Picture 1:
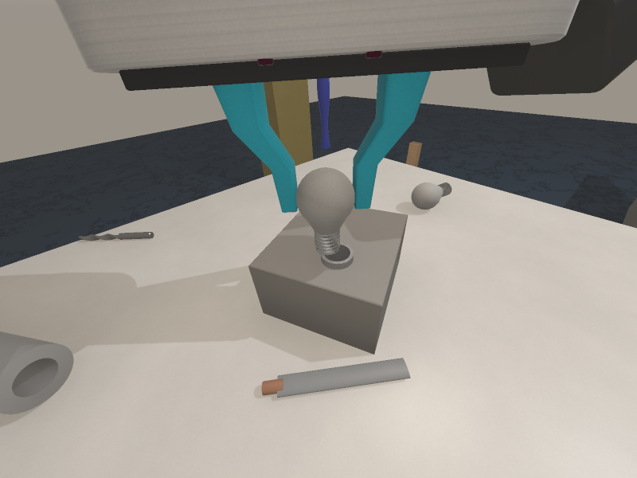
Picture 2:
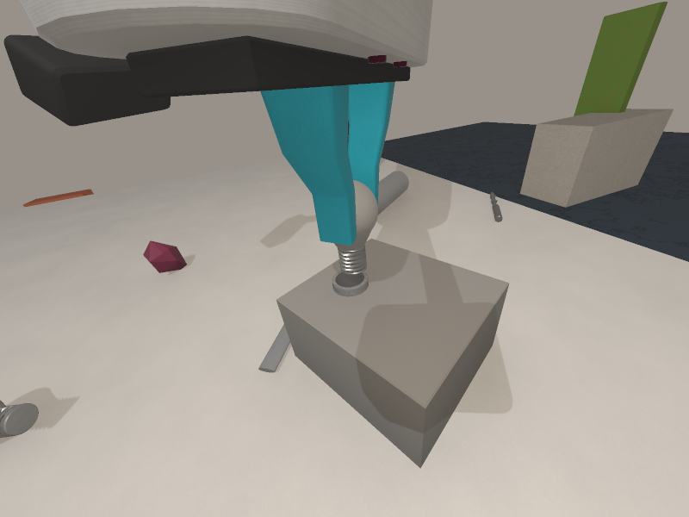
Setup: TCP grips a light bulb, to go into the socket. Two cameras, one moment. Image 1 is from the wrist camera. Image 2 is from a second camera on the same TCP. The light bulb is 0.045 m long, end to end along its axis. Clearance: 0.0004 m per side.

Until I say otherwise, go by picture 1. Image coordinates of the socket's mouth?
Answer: [337, 252]

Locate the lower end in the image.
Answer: [327, 247]

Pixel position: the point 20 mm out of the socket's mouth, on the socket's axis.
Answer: [336, 222]

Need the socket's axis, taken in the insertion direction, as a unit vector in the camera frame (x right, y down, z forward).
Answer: [0.05, 0.79, 0.61]

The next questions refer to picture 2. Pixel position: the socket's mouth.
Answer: [349, 278]

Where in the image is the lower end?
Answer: [353, 267]

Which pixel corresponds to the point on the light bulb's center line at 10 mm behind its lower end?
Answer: [351, 250]

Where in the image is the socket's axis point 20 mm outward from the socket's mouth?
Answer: [345, 243]

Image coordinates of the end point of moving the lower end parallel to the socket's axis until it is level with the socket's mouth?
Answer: [354, 272]

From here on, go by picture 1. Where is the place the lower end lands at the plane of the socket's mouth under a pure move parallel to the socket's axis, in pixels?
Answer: [327, 252]

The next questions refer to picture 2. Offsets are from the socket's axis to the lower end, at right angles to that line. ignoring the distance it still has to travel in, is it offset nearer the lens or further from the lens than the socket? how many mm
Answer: further from the lens, 4.5 mm

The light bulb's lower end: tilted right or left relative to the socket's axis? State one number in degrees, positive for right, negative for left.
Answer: 0
